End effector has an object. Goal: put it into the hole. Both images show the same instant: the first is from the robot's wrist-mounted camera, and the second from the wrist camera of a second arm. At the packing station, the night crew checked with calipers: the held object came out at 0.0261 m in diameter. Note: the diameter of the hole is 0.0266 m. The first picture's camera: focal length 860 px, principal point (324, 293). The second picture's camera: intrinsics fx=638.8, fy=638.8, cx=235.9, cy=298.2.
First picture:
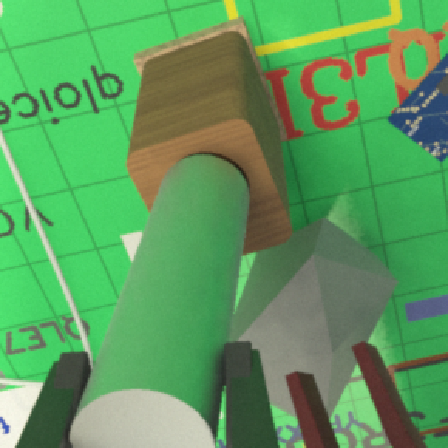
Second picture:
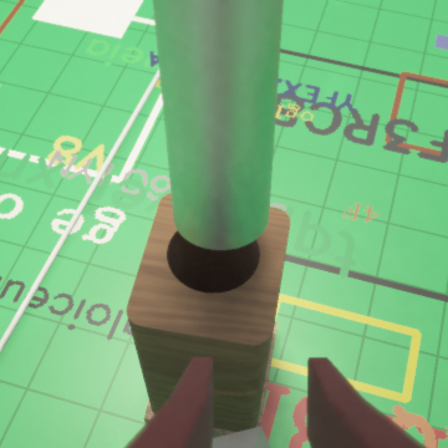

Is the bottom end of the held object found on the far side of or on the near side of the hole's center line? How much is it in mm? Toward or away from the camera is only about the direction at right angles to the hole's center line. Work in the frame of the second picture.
4.4 mm to the far side

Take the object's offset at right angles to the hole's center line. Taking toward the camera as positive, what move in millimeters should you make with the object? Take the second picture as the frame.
4.4 mm

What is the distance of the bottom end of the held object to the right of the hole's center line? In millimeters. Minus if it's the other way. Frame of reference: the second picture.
2.2

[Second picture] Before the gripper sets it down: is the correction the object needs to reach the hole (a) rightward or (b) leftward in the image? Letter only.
b

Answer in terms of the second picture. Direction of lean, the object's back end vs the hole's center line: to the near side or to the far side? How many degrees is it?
8° to the far side

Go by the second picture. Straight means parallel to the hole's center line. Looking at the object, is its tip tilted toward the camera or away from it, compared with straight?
toward

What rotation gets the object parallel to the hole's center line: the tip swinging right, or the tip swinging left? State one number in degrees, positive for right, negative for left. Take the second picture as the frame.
-1
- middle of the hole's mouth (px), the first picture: (207, 190)
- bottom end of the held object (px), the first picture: (204, 196)
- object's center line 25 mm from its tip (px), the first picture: (195, 234)
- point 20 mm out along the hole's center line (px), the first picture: (206, 225)
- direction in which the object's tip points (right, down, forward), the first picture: [-0.02, -0.50, 0.86]
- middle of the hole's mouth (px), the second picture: (213, 253)
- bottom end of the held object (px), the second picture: (221, 214)
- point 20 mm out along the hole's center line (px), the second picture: (212, 209)
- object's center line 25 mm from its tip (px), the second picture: (220, 140)
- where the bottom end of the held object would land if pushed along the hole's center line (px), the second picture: (221, 240)
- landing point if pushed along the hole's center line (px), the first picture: (205, 176)

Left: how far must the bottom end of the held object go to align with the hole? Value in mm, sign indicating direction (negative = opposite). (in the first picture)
-0.6

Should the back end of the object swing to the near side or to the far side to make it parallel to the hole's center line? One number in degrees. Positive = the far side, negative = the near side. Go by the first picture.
6

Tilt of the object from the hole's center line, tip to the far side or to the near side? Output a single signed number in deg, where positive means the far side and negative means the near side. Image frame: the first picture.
6

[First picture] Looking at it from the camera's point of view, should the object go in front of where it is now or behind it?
behind

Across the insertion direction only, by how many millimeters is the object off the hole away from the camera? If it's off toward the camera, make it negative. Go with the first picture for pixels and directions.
-4.9 mm
